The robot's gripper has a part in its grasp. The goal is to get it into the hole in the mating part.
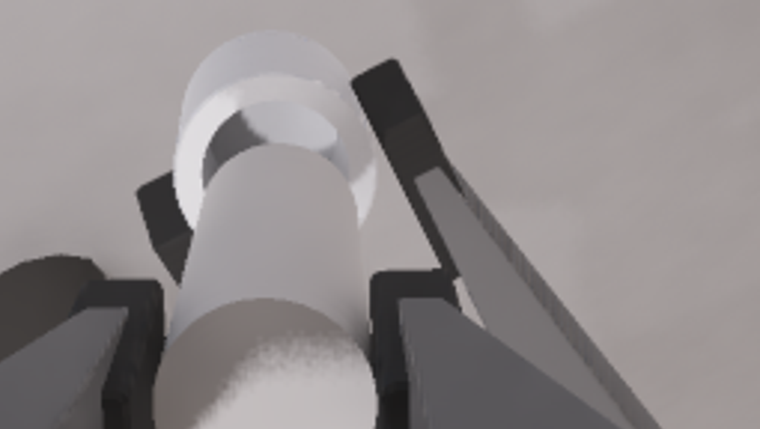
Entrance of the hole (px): (275, 173)
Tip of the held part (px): (279, 221)
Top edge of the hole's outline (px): (275, 100)
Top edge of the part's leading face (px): (278, 143)
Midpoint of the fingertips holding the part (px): (269, 350)
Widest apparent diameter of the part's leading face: 158 px
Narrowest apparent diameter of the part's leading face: 153 px
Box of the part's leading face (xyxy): [200, 143, 357, 296]
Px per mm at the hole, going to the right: 7.6
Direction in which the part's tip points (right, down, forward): [0.01, -0.30, 0.95]
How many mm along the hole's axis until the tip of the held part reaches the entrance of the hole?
Unclear from nearly end-on: about 21 to 46 mm. A look from the side would settle it.
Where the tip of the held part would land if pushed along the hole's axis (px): (274, 170)
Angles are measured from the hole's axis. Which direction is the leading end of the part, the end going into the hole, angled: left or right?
right
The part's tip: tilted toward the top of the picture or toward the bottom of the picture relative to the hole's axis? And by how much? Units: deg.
1° down
